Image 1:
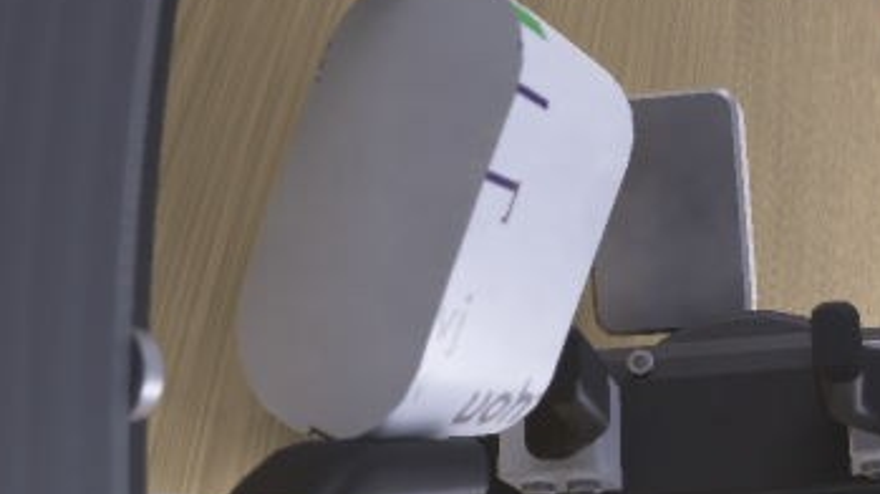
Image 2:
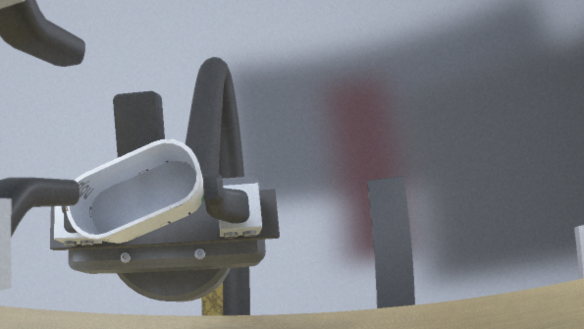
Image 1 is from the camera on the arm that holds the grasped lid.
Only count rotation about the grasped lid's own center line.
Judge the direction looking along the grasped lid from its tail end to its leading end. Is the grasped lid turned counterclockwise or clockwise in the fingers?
Clockwise
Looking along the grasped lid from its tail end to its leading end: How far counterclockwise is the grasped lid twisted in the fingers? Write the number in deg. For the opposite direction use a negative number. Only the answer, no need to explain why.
-20
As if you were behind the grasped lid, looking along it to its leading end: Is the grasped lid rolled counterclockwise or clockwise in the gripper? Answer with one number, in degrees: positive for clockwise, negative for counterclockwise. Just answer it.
20
